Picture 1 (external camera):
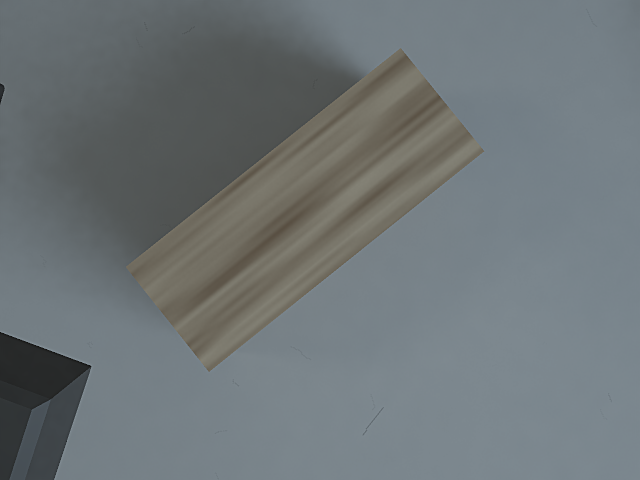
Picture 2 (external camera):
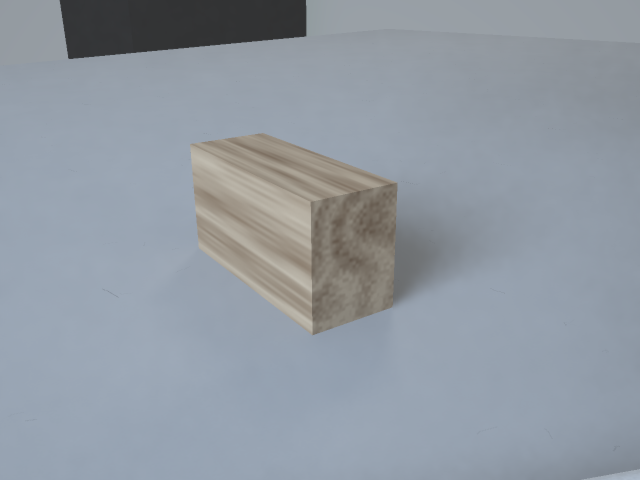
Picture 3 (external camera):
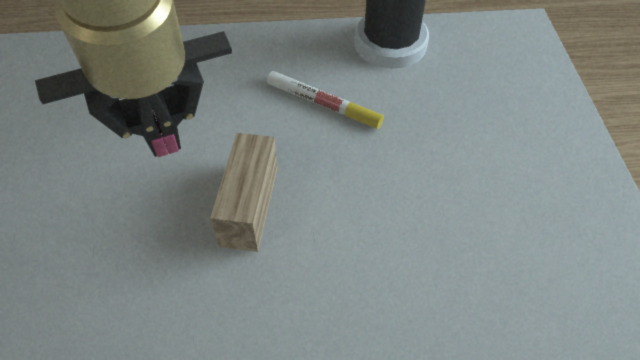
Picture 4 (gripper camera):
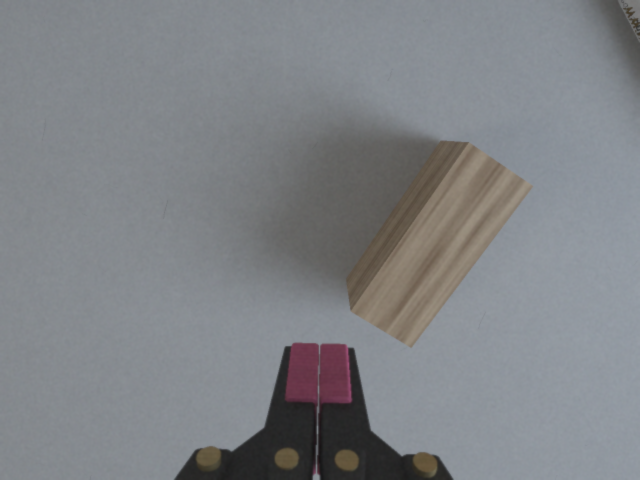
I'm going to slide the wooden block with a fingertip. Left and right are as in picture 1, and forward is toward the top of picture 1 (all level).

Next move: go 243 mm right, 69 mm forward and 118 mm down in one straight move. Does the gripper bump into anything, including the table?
No
